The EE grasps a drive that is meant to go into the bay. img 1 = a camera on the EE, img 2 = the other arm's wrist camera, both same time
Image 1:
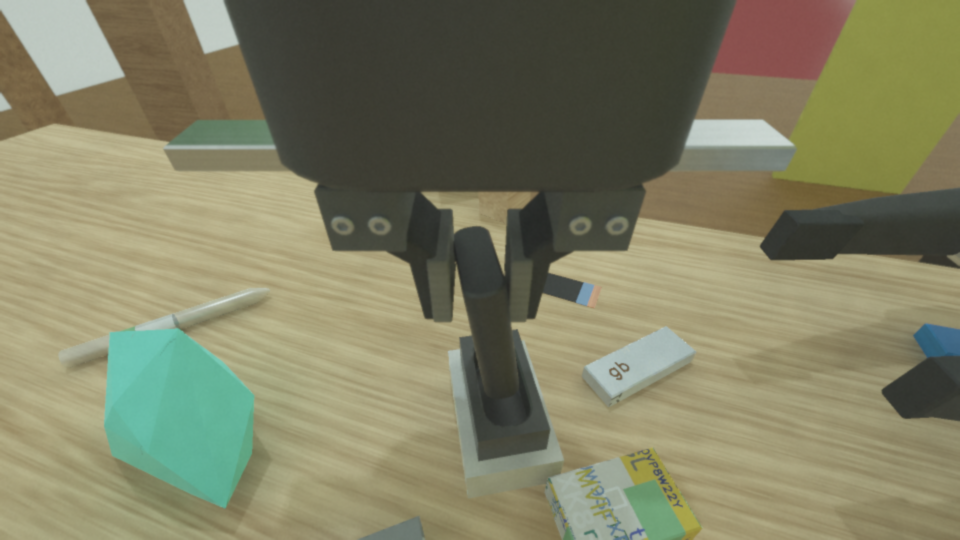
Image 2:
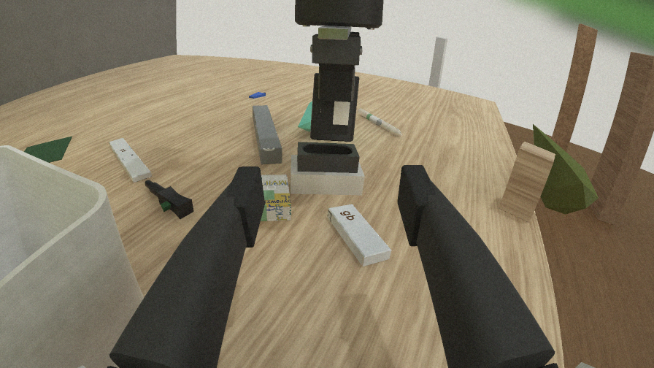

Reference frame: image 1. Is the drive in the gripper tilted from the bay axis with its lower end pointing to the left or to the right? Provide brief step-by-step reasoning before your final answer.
Lower end at [495, 360]
30 mm back along its center line: [484, 300]
If it were straight, that would be at [496, 298]
The difference has a component of 12.6 px to the left
At about 3.29 px/mm, that's 12.6 / 3.29 = 3.8 mm
Its upper end leans asin(3.8 / 30) = 7° that way, so its lower end points to the right
=> Right

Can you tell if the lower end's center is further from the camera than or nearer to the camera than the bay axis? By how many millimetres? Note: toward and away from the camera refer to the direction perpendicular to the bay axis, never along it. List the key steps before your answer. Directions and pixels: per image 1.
Image 1: lower end at [495, 360], bay at [500, 378]
Image 2: lower end at [331, 139], bay at [327, 149]
Let g be the gap along the axis, d the offset away from image 1's camera, and s the offset to the right in image 1
s ≈ -2.0 mm
In image 1 it looks 6.0 mm out along the axis: 0.58 g + 0.81 d + 0.01 s = 6.0
In image 2 it looks 7.6 mm out along the axis: 0.92 g - 0.04 d - 0.39 s = 7.6
Solving: g = 7.5 mm, d = 2.1 mm
=> Further, 2.1 mm

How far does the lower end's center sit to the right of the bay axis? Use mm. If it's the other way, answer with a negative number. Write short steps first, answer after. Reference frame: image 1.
Lower end at [495, 360], bay at [500, 378]
Gap along the axis ≈ 7.5 mm
Pushed straight in, it lands at [494, 373]
Its miss has a component of 5.4 px to the left
Scale that way ≈ 2.78 px/mm
Offset = 5.4 / 2.78 = 1.9 mm
=> -1.9

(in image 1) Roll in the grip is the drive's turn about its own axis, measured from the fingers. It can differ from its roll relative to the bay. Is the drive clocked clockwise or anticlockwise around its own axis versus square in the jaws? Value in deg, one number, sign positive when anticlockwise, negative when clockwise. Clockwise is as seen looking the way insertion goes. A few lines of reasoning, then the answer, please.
Across its lower end, its midline runs from [480, 363] to [509, 357]
Square in the fingers, that would run from [480, 361] to [509, 359]
So it's rolled about 10° anticlockwise
=> 10
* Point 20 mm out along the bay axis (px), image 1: [501, 341]
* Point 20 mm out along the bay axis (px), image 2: [329, 123]
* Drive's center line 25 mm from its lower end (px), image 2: [334, 105]
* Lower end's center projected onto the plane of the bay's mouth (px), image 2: [330, 148]
